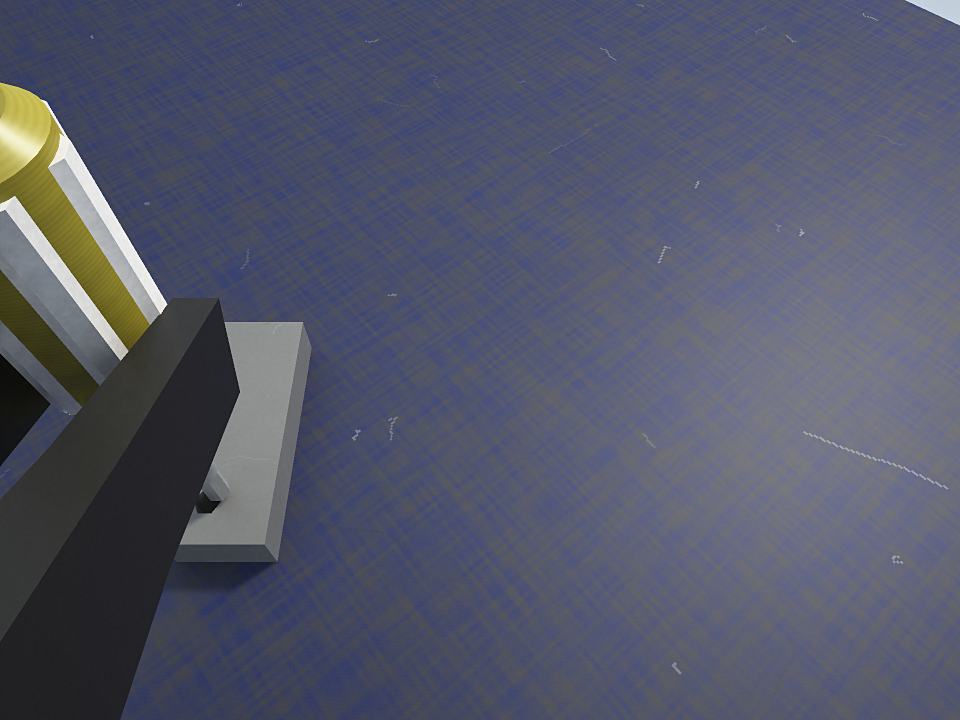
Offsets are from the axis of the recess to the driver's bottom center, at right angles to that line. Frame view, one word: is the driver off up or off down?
up
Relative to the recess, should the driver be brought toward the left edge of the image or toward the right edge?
It should be brought toward the left edge.
